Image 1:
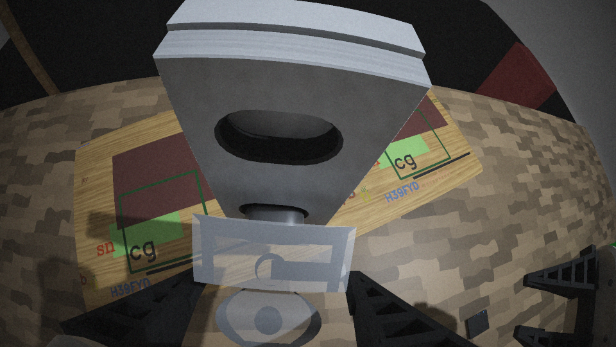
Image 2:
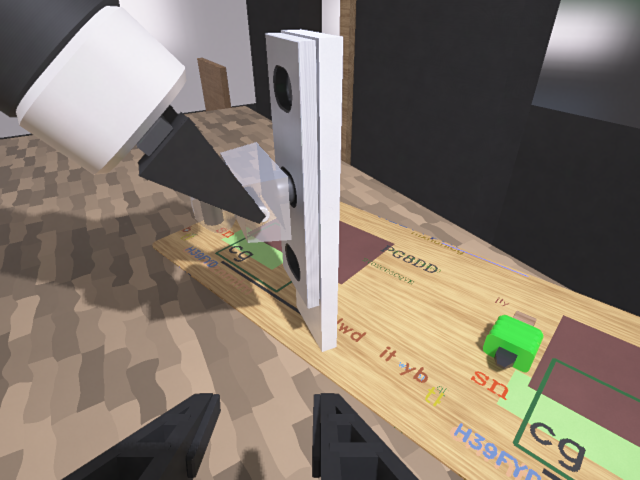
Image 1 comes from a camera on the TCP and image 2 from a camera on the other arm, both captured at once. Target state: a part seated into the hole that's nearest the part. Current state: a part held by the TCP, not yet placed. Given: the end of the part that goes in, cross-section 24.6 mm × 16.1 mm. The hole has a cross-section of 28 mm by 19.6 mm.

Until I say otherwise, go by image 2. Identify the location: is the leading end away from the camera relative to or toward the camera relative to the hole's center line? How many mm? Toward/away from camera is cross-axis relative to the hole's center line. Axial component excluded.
toward, 1 mm
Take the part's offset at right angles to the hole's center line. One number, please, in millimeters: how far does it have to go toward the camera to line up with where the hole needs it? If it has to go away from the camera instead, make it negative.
-1 mm
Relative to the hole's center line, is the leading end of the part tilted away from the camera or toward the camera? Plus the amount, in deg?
toward, 0.1°
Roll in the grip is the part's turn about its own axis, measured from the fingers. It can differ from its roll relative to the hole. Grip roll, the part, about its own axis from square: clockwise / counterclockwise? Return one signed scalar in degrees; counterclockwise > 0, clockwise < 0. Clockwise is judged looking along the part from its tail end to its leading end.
-8.2
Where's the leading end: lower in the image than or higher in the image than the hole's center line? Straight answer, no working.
higher
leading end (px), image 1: [274, 212]
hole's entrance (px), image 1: [273, 212]
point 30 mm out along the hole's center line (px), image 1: [268, 284]
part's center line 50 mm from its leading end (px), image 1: [267, 334]
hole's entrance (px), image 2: [288, 187]
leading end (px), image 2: [287, 185]
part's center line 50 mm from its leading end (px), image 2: [200, 201]
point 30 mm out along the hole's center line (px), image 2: [237, 196]
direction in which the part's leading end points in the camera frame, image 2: [0.92, -0.22, 0.33]
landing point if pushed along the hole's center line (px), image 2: [288, 185]
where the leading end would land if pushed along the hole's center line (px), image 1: [275, 211]
